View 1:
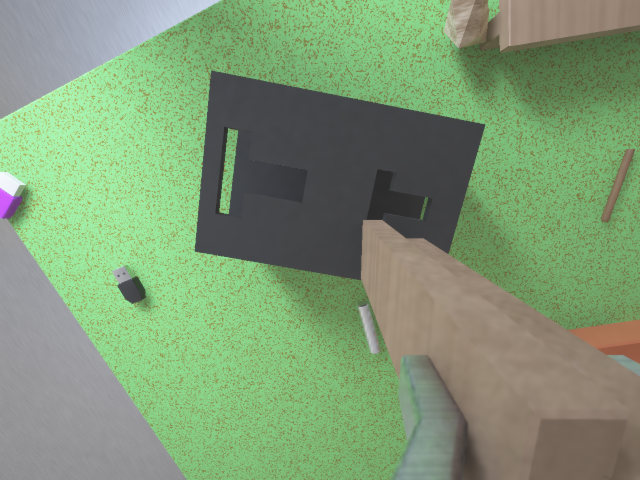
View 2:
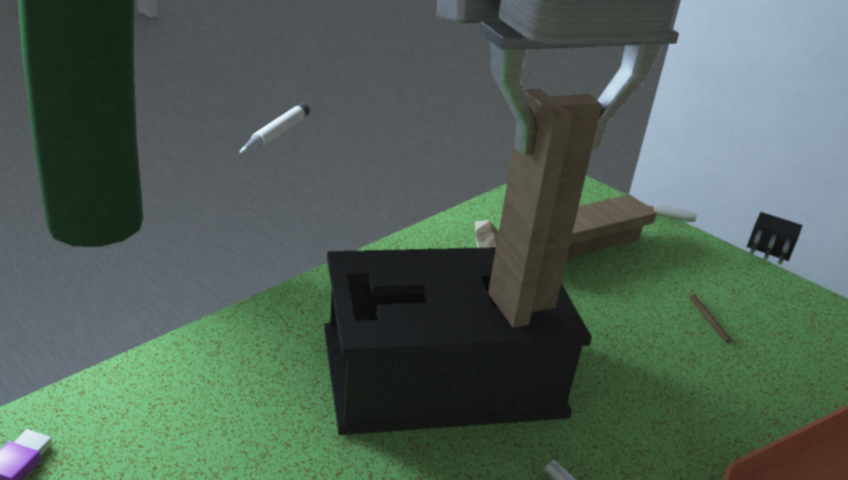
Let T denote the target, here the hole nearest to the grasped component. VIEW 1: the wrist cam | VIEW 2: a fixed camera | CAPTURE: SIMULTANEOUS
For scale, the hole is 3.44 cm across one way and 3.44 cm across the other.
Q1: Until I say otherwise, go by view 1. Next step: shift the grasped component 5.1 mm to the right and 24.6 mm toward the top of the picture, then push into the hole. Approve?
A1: Not yet. Twist the grasped component 10 deg clockwise, as seen from its tail end. Then make that move, and push it straight in.
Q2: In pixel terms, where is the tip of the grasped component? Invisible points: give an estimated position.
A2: [391, 249]
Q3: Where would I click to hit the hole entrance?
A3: [400, 204]
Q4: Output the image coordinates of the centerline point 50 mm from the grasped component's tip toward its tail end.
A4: [421, 281]
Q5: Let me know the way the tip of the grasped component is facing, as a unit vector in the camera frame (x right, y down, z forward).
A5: [0.01, -0.22, 0.98]
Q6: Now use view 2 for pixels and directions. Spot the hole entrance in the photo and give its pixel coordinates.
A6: [513, 290]
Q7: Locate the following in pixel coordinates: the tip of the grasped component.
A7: [525, 306]
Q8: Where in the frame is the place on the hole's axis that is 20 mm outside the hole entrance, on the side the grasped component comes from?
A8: [518, 264]
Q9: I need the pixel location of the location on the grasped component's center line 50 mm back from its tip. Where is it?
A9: [539, 236]
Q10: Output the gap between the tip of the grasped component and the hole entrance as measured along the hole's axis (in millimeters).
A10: 6.6 mm
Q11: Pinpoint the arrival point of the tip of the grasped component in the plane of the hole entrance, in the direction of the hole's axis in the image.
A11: [523, 314]
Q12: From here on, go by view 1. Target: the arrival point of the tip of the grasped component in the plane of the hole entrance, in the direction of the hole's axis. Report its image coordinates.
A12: [389, 246]
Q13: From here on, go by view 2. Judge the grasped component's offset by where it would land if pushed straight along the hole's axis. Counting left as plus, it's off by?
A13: -9.4 mm
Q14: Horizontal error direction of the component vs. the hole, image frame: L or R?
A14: R
